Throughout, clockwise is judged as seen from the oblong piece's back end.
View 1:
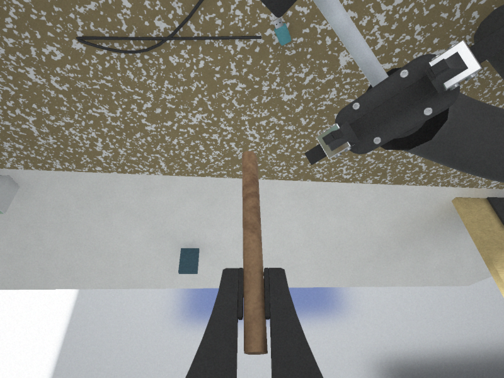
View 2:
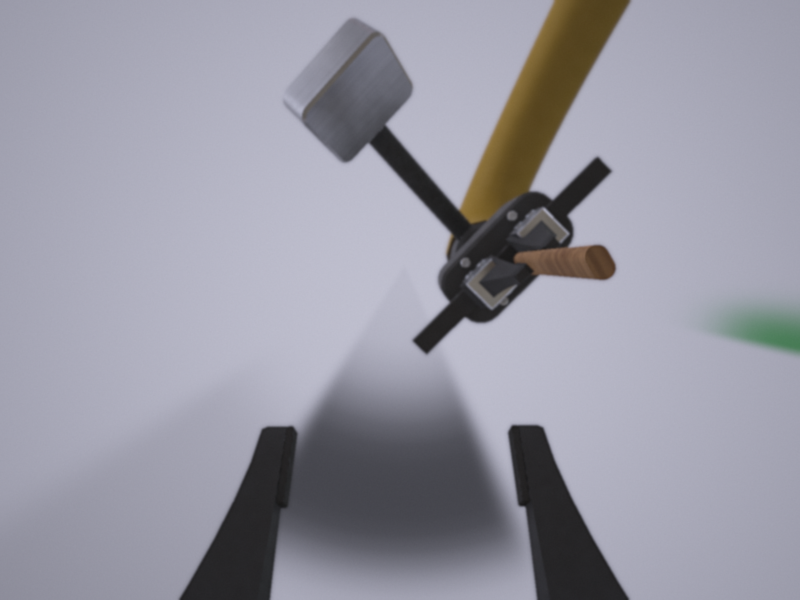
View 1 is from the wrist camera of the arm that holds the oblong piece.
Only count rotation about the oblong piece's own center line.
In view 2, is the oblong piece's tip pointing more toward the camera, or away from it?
toward

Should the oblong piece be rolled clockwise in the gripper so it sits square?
yes
